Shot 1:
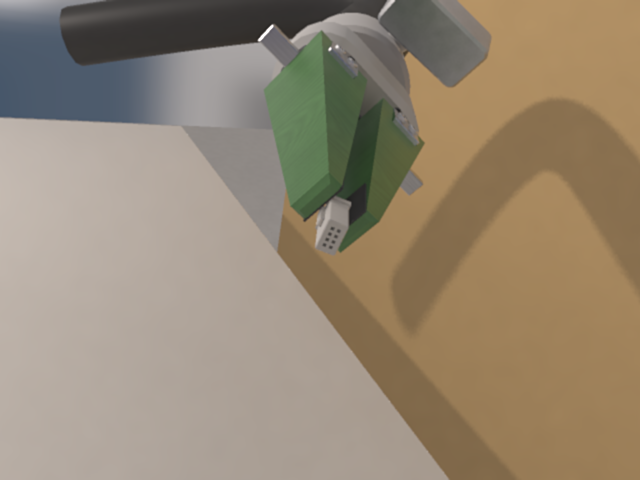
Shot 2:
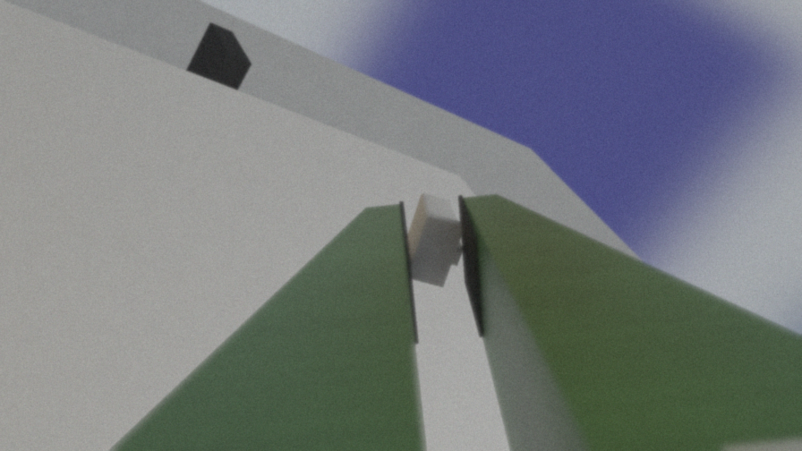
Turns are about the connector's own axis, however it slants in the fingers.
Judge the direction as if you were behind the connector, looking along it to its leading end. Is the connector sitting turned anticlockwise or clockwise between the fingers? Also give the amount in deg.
clockwise, 23°
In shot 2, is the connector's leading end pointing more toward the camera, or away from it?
away
